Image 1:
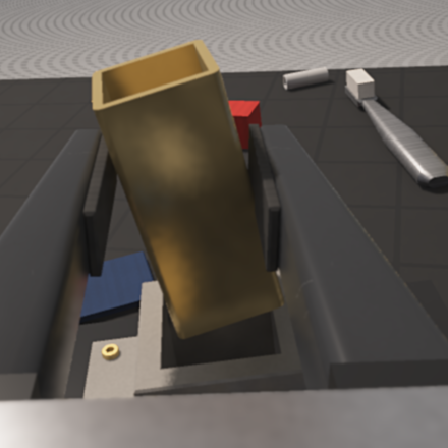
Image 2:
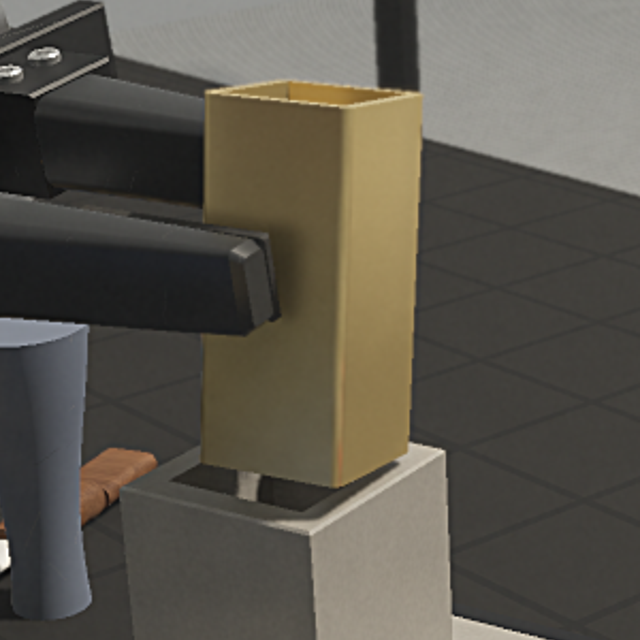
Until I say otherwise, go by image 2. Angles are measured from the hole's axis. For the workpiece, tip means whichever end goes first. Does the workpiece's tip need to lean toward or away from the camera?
It needs to lean away from the camera.
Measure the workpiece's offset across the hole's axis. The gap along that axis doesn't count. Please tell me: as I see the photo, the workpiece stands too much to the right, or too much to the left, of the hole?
Too much to the right
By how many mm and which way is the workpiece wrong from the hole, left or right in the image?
3 mm right
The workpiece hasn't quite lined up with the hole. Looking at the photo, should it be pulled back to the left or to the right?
It should be pulled back to the left.
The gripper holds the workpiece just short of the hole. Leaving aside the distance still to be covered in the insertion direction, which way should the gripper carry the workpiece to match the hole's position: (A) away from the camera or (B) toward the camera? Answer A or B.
A
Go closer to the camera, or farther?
Farther.
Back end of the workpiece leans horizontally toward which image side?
Right
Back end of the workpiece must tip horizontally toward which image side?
Left
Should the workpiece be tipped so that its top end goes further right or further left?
left
